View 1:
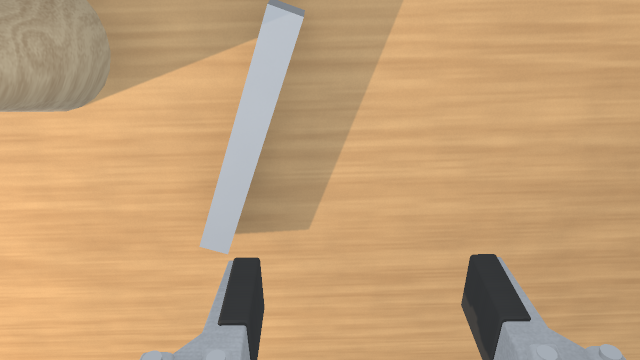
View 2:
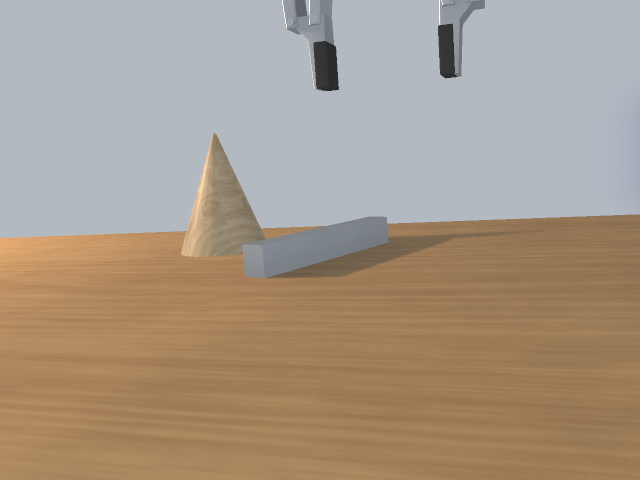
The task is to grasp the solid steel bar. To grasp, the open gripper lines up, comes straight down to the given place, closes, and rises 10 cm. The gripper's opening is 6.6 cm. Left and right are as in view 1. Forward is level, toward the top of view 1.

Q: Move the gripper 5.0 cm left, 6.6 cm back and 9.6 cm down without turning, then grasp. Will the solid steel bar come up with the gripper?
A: No.

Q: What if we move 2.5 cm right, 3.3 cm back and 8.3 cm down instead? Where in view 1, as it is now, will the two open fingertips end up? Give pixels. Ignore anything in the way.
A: [331, 224] and [458, 222]

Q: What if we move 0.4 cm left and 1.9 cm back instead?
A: [253, 326] and [444, 323]

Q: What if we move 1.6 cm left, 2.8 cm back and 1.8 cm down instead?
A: [231, 308] and [400, 306]
